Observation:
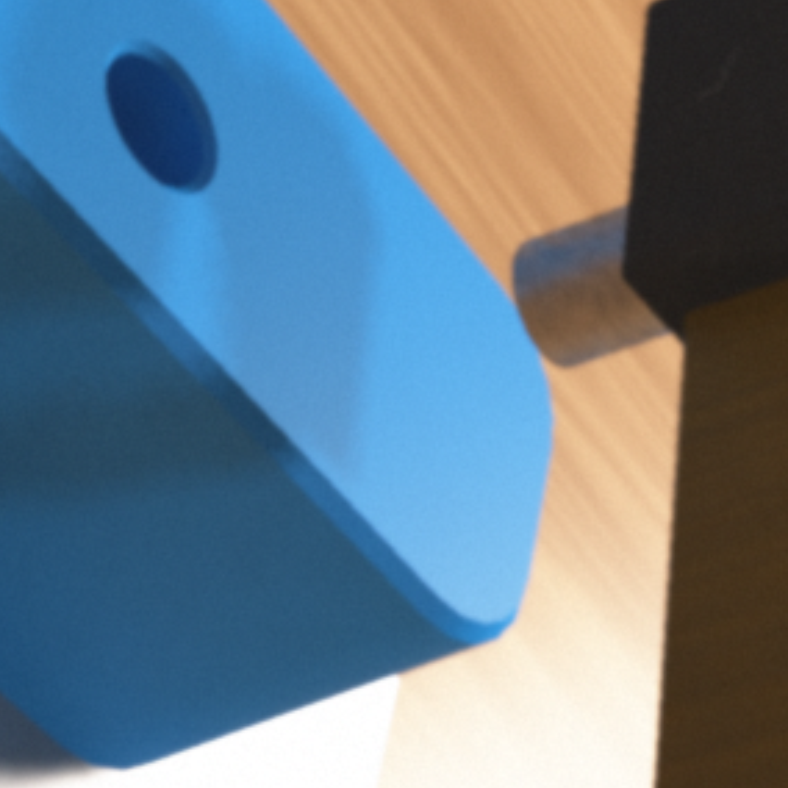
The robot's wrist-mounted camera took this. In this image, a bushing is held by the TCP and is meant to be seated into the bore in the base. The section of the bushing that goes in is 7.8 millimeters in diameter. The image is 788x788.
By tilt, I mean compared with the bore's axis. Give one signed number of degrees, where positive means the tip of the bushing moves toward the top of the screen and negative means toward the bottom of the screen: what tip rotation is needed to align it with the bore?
-2.5
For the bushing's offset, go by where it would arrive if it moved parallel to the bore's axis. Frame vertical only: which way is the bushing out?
Toward the bottom
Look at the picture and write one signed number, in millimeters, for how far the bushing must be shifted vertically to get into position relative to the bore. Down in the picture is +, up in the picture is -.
-19.0 mm
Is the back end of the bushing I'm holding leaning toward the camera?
Yes.
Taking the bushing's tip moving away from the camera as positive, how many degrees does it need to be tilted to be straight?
-2.2°
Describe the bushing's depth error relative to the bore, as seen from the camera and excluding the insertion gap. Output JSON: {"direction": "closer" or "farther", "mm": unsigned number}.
{"direction": "farther", "mm": 1.9}
